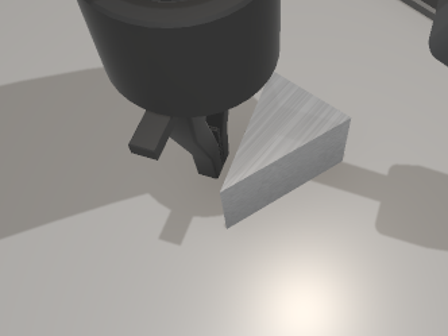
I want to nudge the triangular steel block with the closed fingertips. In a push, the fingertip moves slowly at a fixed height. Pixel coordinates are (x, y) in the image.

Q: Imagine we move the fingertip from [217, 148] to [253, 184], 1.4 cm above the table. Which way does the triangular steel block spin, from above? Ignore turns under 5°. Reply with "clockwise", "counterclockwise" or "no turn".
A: counterclockwise
